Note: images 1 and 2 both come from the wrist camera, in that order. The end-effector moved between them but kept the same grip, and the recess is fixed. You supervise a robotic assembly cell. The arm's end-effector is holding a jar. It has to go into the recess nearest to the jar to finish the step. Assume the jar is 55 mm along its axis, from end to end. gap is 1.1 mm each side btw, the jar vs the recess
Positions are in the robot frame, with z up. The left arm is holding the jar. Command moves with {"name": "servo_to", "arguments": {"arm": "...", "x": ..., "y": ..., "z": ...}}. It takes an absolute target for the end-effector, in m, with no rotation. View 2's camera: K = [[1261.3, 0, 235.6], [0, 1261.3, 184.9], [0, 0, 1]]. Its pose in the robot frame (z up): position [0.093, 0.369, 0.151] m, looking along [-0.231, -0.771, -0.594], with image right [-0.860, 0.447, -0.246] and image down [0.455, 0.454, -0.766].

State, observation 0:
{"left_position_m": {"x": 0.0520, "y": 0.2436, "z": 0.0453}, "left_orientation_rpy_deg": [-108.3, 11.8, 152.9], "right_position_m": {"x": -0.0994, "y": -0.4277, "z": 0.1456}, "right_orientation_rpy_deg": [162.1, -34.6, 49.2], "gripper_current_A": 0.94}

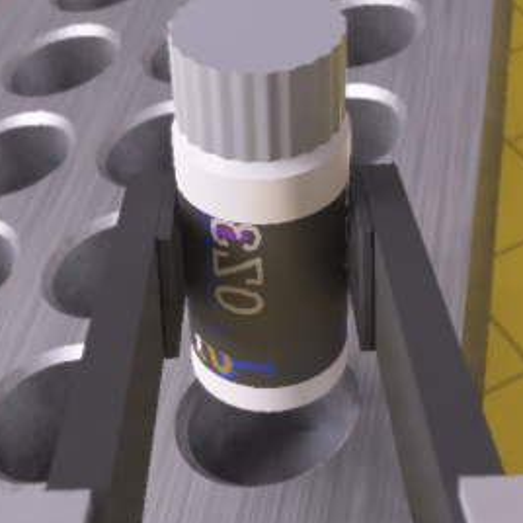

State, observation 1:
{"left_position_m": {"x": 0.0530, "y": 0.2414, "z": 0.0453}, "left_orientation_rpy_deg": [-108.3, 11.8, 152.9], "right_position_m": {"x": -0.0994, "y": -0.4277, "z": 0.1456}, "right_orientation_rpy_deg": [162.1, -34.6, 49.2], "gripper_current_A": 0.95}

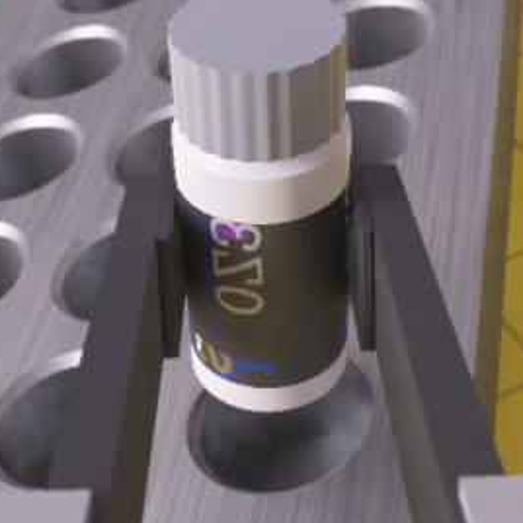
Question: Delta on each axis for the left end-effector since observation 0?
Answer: {"x": 0.0010, "y": -0.0022, "z": 0.0000}

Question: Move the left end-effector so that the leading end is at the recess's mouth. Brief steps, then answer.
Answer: Now at {"x": 0.0530, "y": 0.2414, "z": 0.0453}
Move by {"x": 0.0027, "y": 0.0055, "z": -0.0042}
x: 0.0530 + 0.0027 = 0.0557
y: 0.2414 + 0.0055 = 0.2469
z: 0.0453 - 0.0042 = 0.0411
Answer: {"name": "servo_to", "arguments": {"arm": "left", "x": 0.0557, "y": 0.2469, "z": 0.0411}}
